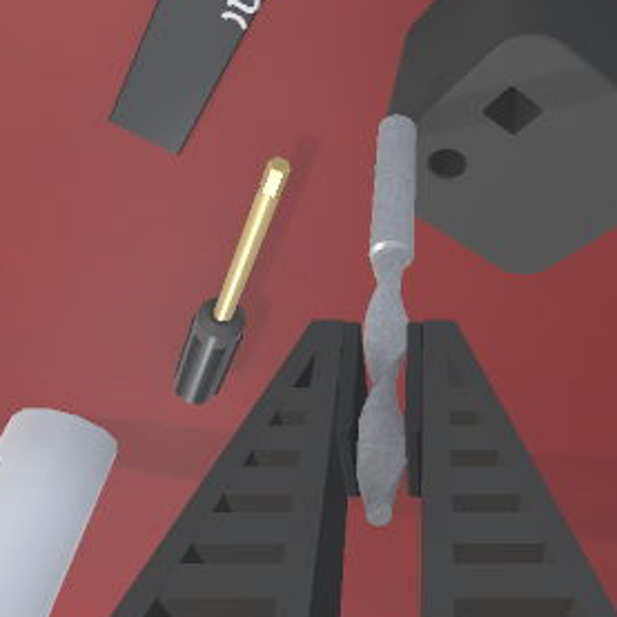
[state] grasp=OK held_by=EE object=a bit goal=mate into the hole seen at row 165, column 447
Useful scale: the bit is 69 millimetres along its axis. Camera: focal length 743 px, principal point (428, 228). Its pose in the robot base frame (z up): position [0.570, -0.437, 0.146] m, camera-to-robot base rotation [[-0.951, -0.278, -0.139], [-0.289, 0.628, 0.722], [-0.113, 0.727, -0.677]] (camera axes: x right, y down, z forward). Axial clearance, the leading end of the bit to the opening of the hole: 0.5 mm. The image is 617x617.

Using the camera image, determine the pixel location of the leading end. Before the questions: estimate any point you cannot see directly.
(397, 127)
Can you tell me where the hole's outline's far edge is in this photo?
(444, 178)
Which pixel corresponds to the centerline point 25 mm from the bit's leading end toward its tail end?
(392, 229)
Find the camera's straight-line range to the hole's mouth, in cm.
13.7 cm
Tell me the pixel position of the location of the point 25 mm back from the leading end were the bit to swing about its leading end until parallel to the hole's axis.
(374, 231)
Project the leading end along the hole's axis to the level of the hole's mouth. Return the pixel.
(397, 125)
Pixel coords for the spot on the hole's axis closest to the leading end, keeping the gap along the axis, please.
(447, 166)
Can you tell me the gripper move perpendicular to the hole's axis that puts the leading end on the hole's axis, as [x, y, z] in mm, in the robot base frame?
[-11.1, 5.4, 0.0]
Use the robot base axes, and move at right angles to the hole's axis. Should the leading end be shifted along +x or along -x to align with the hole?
-x
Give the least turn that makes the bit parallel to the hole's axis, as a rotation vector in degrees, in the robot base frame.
[-3, 6, 0]
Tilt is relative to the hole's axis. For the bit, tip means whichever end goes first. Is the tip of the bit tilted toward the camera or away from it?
away
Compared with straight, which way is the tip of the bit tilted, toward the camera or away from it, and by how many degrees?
Away from the camera, 2°
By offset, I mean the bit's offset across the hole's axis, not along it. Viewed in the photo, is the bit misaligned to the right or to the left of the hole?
Left
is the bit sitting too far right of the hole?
no
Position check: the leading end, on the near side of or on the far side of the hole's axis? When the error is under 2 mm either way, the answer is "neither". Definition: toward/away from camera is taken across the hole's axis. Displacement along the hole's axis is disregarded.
near side
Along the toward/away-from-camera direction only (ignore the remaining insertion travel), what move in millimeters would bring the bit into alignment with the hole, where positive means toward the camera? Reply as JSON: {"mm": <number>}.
{"mm": -7.0}
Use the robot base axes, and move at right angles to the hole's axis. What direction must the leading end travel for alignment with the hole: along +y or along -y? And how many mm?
+y, 5.4 mm
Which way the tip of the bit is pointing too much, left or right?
It points too much to the left.
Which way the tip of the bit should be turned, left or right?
It should be turned to the right.
